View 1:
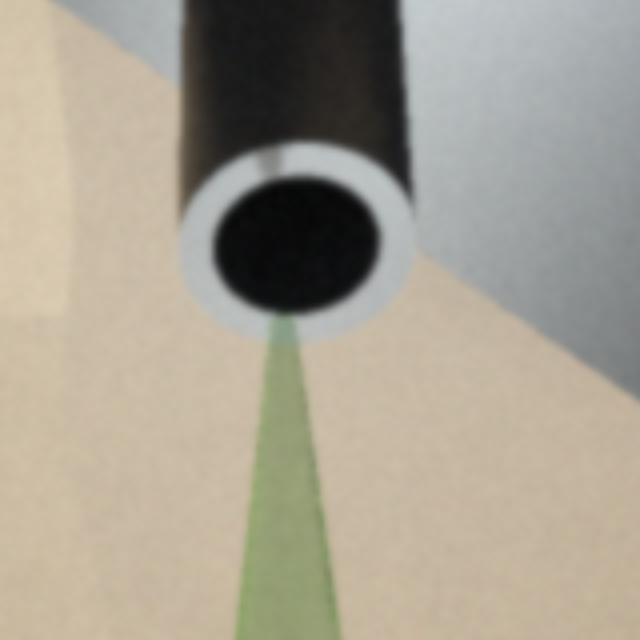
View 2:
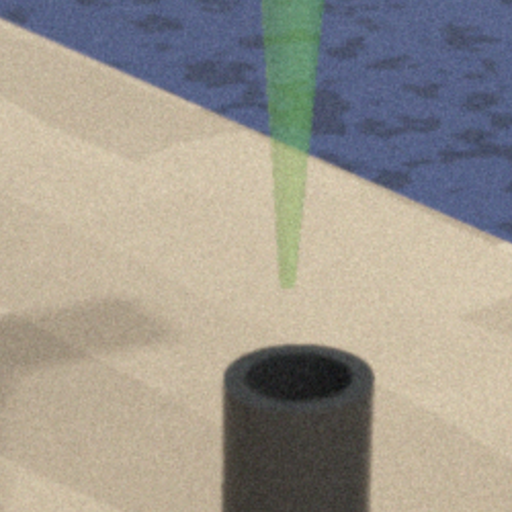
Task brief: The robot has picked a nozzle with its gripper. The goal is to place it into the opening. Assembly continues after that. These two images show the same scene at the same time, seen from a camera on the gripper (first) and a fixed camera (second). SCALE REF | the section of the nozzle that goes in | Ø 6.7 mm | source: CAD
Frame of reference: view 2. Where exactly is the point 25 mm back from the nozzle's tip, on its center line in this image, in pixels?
(292, 12)
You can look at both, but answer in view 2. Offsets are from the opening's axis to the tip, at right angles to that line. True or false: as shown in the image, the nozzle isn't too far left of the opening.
False
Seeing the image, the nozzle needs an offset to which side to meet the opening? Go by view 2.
The right
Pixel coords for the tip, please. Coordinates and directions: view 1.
(282, 324)
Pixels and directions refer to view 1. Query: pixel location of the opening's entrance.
(296, 246)
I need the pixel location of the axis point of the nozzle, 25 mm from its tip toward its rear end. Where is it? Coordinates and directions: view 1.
(287, 618)
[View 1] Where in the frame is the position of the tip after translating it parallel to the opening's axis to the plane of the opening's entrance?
(281, 234)
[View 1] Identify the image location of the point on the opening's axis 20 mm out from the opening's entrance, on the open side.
(301, 463)
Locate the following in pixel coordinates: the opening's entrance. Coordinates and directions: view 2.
(299, 377)
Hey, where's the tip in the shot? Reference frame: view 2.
(287, 285)
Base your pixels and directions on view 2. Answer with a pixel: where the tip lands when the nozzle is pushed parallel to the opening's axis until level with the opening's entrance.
(285, 376)
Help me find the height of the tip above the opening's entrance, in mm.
9 mm
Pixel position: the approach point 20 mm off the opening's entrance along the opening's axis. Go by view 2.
(303, 166)
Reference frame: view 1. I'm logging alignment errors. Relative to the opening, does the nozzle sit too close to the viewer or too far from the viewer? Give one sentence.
It sits too close to the viewer.
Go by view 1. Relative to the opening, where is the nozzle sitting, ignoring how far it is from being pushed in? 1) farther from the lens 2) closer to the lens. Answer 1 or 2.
2
